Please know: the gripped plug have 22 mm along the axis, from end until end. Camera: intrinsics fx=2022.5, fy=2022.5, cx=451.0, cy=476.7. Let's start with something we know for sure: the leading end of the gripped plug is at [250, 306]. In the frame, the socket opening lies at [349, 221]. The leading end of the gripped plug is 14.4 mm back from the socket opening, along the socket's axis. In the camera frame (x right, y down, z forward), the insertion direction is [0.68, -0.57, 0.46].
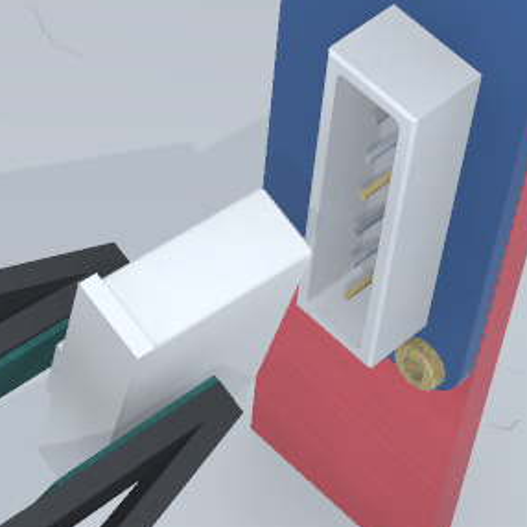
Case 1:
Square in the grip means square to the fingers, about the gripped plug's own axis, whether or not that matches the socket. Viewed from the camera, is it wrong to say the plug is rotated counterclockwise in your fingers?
No
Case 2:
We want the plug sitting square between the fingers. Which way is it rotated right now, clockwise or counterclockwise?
Right now it's rotated counterclockwise, by 9°.
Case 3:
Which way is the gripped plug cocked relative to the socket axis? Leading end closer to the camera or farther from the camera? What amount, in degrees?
closer, 2 deg
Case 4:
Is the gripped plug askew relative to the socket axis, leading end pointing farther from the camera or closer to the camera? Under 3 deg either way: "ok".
ok
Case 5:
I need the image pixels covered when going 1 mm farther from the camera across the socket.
4.6
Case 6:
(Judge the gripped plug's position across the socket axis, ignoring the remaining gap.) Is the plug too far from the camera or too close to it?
Too far from the camera, by 2 mm.
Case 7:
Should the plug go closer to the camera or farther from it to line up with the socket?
Closer
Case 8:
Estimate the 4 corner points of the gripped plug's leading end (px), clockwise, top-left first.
[261, 183], [315, 250], [241, 411], [195, 353]
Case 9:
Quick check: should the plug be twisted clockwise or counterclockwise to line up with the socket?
counterclockwise
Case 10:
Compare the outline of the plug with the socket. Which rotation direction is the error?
Clockwise
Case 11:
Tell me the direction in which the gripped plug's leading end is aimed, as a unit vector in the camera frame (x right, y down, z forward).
[0.74, -0.51, 0.44]
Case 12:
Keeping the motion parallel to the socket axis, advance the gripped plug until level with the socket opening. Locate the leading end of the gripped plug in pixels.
[346, 235]
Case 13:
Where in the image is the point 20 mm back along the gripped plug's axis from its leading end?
[95, 401]
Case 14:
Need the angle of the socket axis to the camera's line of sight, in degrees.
60 deg
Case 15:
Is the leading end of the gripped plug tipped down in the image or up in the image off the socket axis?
down
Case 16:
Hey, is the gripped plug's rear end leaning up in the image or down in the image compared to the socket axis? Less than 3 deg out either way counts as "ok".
up
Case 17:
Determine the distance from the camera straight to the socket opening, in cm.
21.8 cm
